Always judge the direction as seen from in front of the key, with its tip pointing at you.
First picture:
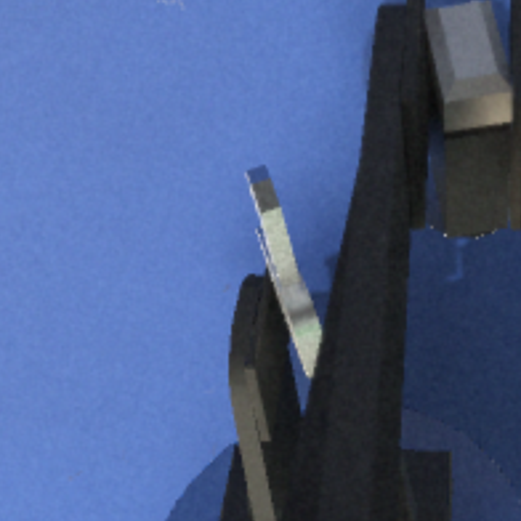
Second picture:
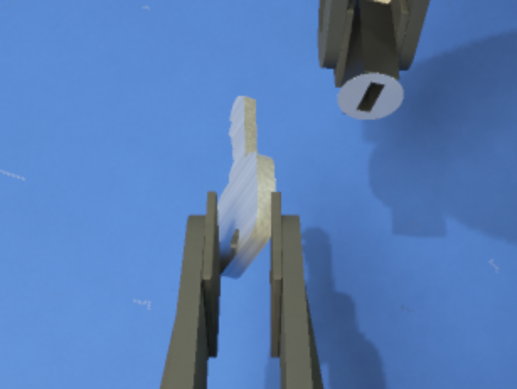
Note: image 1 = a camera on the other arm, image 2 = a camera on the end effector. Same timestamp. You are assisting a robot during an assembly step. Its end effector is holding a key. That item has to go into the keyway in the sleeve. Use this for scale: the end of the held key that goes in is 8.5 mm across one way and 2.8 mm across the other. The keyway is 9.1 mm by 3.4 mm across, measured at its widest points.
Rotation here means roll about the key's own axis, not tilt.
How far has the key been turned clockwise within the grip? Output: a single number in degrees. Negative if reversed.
-25
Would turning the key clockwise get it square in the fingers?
Yes
